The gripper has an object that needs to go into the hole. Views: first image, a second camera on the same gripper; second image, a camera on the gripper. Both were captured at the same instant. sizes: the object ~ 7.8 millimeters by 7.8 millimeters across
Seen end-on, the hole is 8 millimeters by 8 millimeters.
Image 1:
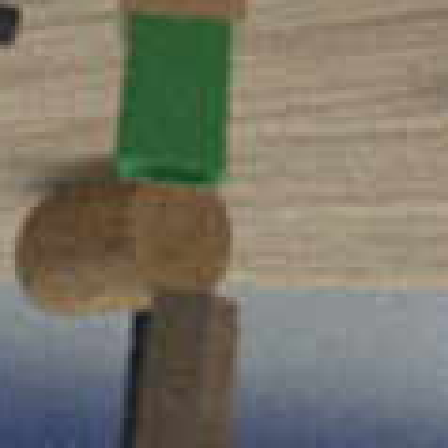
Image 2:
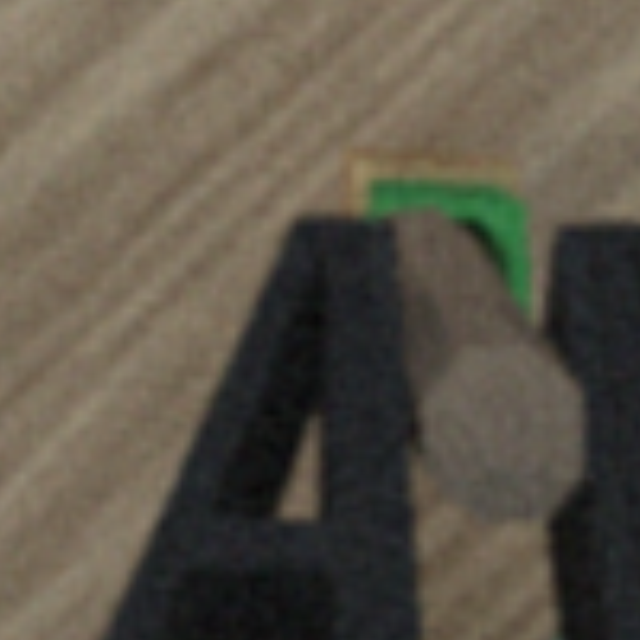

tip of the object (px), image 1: (196, 300)
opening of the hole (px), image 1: (169, 175)
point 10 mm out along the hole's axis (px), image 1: (160, 300)
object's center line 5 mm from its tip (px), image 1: (190, 367)
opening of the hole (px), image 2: (453, 278)
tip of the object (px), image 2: (417, 271)
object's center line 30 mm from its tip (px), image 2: (498, 423)
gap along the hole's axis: 10 mm
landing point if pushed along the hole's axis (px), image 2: (405, 252)
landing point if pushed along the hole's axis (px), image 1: (203, 182)
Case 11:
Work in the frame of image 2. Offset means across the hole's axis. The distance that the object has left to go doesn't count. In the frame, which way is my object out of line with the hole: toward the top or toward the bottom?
top
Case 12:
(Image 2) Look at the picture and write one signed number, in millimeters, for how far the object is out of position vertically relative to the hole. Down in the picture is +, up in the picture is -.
-2 mm
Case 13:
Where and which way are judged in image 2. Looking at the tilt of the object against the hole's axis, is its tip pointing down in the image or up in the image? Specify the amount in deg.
up, 6°
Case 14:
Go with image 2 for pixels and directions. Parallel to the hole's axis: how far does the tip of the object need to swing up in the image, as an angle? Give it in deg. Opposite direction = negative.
-6
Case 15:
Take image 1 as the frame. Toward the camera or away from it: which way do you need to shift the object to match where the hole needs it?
Toward
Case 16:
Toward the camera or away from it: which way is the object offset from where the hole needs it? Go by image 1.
Away
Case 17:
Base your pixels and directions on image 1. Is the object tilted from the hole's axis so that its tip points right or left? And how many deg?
right, 3°
